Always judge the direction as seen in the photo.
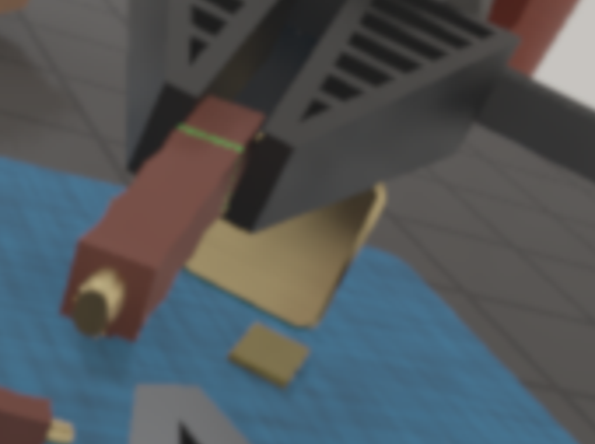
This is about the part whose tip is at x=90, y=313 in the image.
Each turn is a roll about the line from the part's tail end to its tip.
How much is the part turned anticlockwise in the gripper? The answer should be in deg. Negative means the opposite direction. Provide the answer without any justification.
8.1
